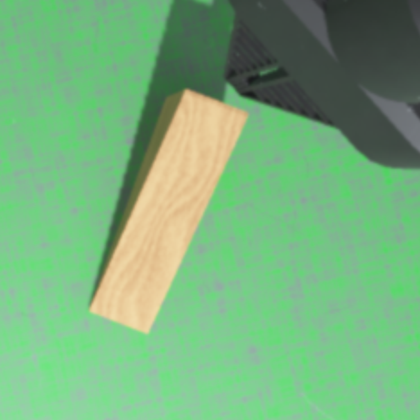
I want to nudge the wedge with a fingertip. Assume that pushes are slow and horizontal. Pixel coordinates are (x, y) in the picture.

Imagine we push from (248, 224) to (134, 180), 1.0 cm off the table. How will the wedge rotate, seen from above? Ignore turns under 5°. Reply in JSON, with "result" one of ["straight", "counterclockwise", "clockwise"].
{"result": "clockwise"}

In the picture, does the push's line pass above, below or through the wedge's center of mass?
Below it

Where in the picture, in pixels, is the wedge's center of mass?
(173, 183)
